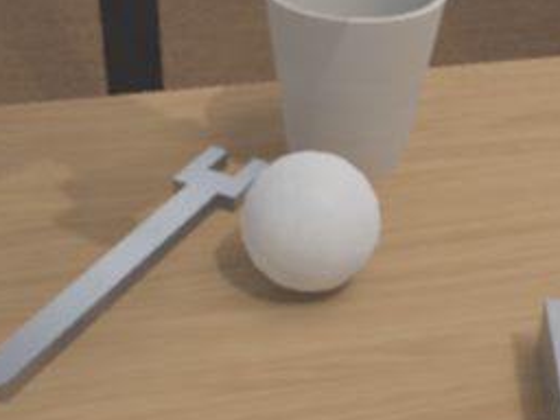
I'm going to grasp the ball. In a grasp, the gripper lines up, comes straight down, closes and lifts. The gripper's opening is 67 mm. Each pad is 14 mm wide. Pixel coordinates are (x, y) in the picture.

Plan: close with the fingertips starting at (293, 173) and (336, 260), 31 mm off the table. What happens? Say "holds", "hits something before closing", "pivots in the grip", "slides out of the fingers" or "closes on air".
holds
